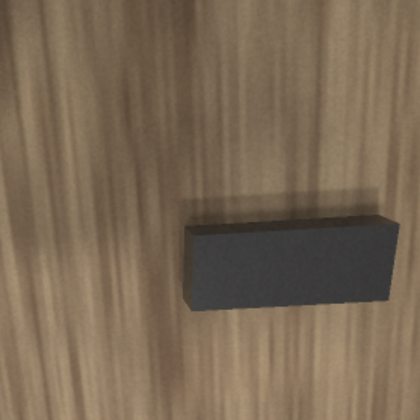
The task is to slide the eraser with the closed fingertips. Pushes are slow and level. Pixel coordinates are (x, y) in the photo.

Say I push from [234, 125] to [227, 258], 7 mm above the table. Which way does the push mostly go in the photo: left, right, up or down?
down

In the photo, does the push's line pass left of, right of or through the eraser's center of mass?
Left of it

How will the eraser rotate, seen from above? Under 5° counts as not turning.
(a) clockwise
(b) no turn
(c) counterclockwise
c
